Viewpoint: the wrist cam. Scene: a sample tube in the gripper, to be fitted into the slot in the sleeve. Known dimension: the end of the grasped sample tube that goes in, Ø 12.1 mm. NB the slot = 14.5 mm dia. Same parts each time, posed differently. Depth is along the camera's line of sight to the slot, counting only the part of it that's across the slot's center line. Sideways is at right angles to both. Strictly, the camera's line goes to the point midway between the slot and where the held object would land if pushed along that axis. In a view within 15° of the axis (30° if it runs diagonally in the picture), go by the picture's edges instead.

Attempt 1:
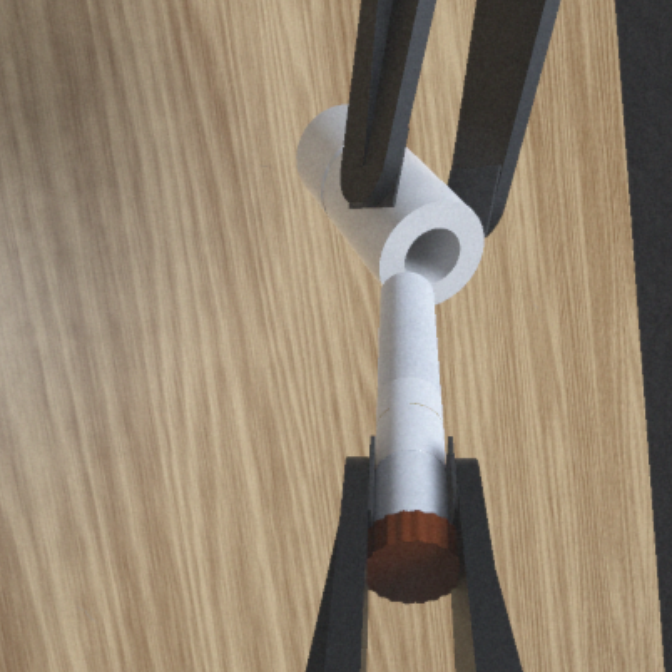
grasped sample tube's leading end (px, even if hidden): (406, 293)
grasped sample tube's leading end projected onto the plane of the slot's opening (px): (393, 276)
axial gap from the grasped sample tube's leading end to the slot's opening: 7.7 mm

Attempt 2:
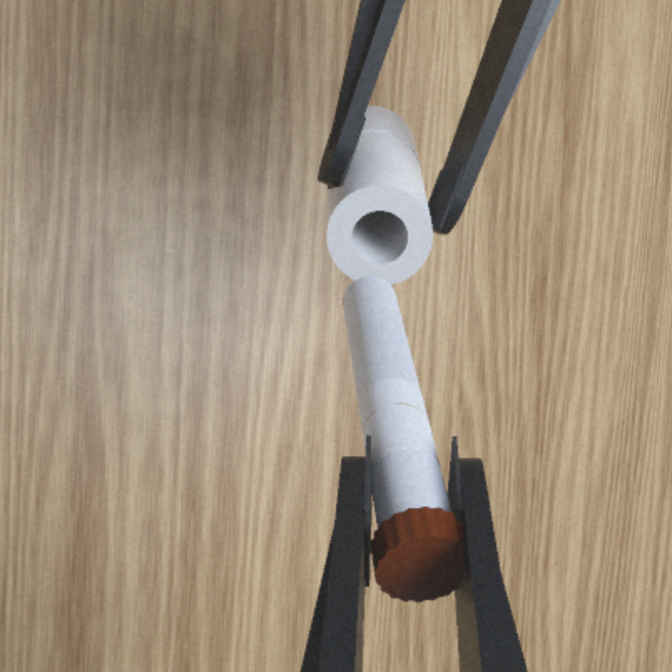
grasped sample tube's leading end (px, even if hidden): (369, 298)
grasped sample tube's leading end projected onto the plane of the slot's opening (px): (365, 238)
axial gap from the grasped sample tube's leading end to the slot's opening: 29.7 mm

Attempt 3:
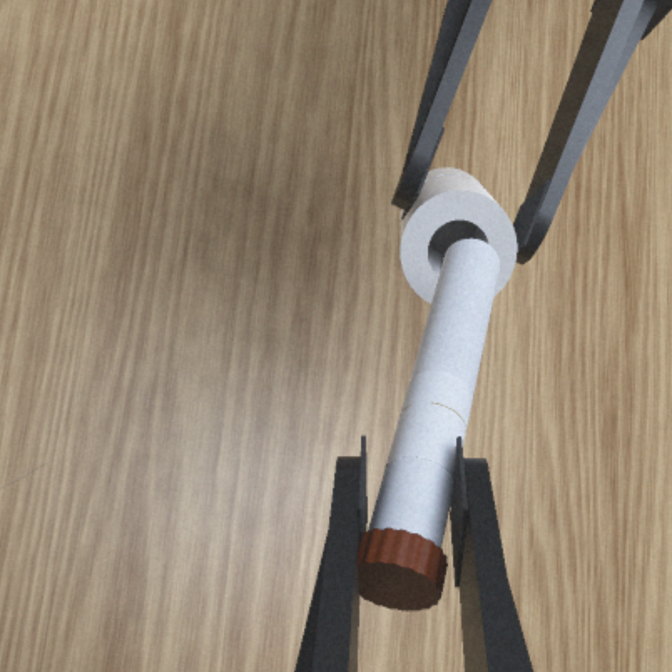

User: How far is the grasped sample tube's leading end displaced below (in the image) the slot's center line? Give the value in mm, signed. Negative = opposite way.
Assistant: -0.9
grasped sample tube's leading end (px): (472, 260)
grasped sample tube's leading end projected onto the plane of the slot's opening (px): (467, 248)

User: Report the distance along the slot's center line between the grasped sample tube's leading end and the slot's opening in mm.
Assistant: Hard to tell when looking along the axis: about 9 to 29 mm. A side view would help.

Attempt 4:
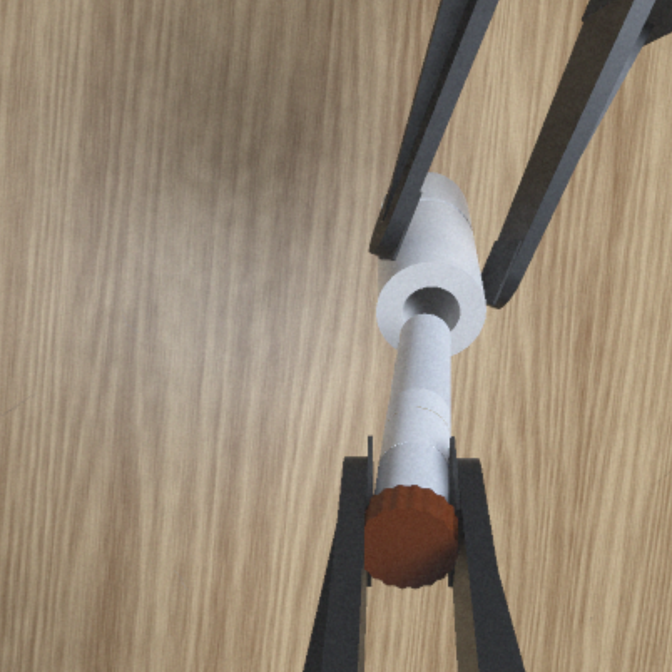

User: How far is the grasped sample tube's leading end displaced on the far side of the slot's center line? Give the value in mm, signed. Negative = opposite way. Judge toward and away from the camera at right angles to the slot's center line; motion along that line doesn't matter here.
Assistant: -0.2
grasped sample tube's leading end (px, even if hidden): (425, 336)
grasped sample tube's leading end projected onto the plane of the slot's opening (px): (423, 313)
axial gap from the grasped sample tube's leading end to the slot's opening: 11.2 mm
